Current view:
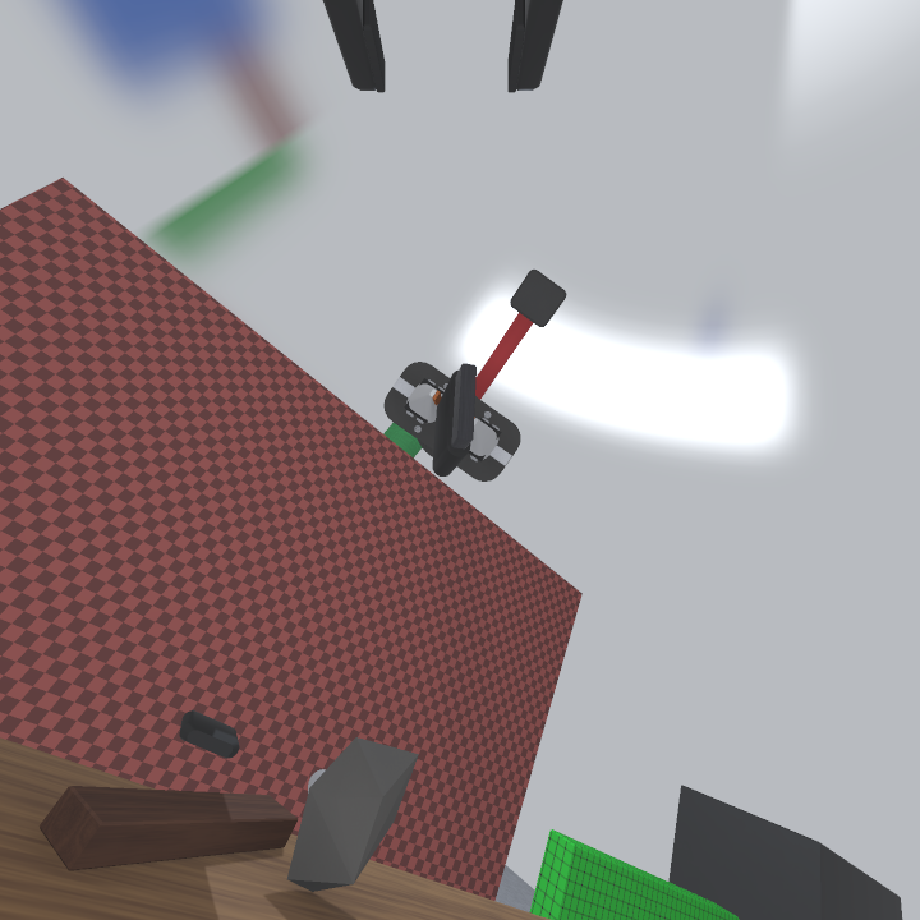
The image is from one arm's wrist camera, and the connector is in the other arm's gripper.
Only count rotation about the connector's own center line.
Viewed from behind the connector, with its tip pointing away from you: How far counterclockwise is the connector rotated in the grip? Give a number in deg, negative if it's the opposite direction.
-29
